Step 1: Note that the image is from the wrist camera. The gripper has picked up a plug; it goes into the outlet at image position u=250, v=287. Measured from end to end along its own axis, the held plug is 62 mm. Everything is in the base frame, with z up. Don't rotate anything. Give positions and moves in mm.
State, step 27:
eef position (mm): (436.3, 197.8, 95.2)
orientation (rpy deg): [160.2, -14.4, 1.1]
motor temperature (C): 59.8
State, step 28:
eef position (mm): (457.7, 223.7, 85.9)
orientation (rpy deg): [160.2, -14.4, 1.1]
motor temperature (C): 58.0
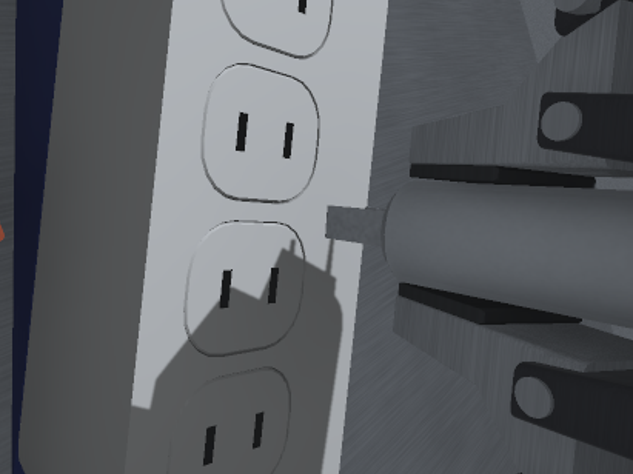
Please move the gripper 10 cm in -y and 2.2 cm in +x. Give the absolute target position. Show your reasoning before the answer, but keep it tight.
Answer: Now at (457.7, 223.7, 85.9)
Move by (22.0, -100.0, 0.0)
x: 457.7 + 22.0 = 479.7
y: 223.7 - 100.0 = 123.7
z: 85.9 + 0.0 = 85.9
Final answer: (479.7, 123.7, 85.9)
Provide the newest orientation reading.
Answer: [160.2, -14.4, 1.1]
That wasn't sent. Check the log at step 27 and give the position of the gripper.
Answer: (436.3, 197.8, 95.2)
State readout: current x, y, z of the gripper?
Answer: (457.7, 223.7, 85.9)
